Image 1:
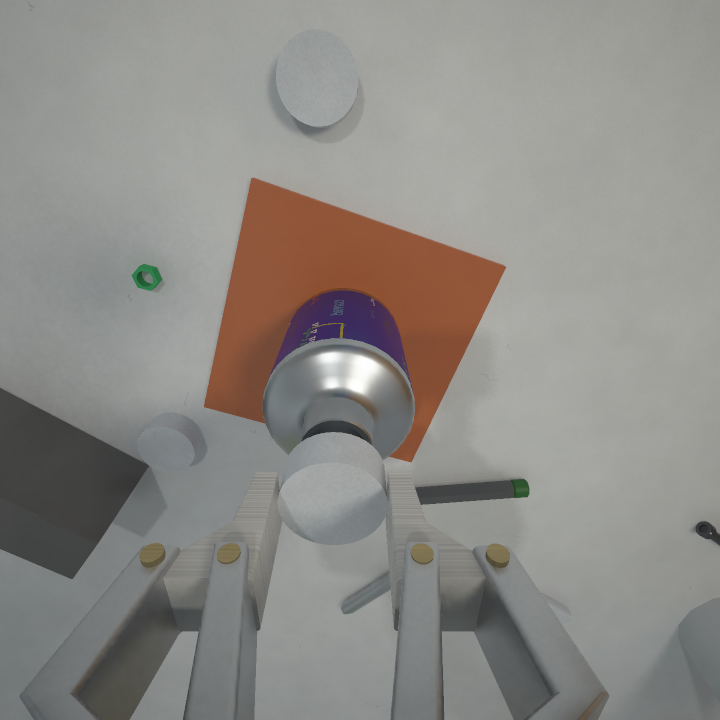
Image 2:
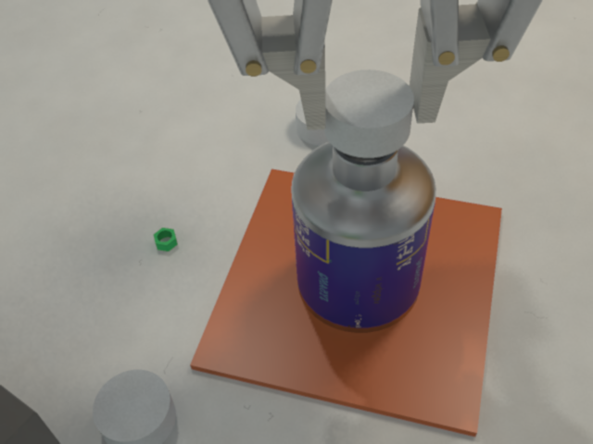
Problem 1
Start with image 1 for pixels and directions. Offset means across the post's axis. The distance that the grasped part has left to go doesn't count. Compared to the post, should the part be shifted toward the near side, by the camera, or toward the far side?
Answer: Toward the near side, 1.5 mm.
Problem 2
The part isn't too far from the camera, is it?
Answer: Yes, it is.
